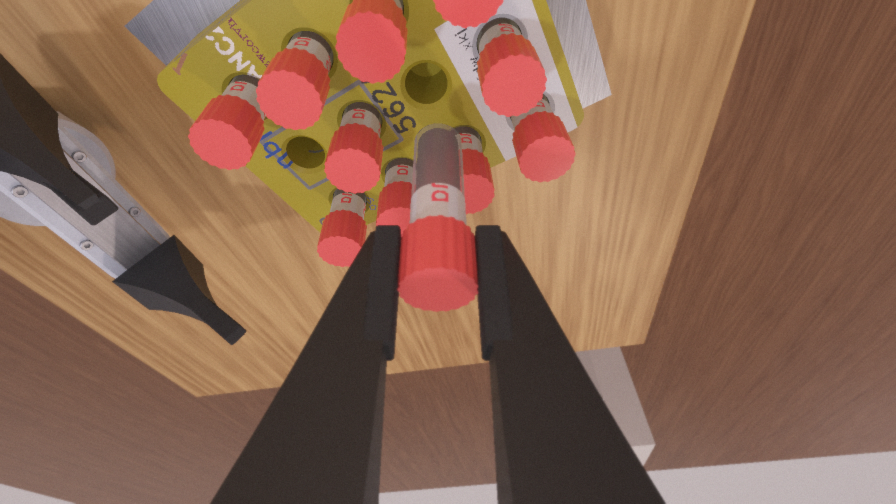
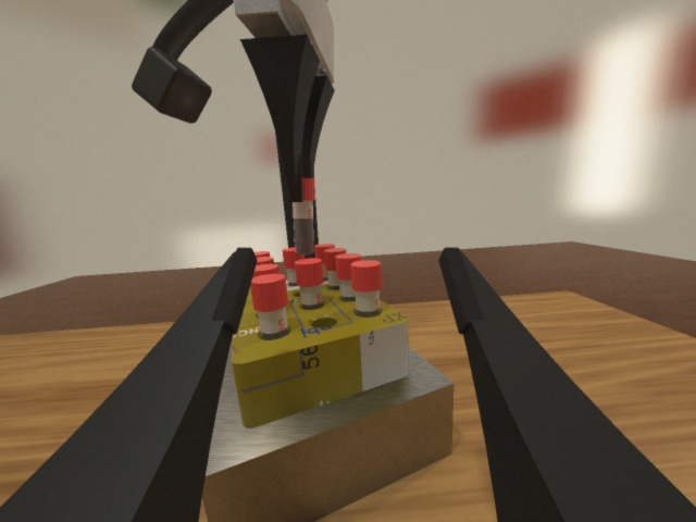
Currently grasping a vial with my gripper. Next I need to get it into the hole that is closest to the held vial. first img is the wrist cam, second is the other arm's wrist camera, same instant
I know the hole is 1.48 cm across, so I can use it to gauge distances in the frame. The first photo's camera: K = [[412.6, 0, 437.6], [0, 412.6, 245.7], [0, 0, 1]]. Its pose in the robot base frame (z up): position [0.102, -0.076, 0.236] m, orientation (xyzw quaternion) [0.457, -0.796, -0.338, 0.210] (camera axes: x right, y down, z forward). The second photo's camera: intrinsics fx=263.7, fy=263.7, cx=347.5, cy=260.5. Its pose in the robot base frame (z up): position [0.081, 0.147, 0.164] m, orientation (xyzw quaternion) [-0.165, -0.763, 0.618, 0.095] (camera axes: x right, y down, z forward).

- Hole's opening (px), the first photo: (426,86)
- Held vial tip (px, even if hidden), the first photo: (438,141)
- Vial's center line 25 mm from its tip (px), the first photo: (438,200)
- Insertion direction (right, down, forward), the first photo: [-0.03, -0.73, 0.68]
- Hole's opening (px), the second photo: (303,292)
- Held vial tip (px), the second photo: (304,253)
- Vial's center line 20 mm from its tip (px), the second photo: (303,226)
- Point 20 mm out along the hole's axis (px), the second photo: (300,267)
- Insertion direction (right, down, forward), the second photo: [0.06, 0.97, 0.22]
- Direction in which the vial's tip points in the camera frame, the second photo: [-0.01, 0.97, 0.25]
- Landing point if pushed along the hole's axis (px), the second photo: (308,291)
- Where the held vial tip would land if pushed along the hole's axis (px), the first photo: (435,93)
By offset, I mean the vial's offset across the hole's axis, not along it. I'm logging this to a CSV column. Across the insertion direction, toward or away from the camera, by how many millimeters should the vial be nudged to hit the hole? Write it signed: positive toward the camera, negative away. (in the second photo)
2.2
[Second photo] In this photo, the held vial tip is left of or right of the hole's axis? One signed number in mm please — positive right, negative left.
3.7
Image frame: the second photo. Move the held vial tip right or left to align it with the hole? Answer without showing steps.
Left
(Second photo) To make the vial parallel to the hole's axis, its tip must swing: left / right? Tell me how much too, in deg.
3° right
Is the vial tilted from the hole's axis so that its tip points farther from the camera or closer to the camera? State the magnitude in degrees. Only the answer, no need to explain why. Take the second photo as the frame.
3° farther
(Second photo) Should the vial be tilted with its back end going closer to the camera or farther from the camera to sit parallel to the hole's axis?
Farther
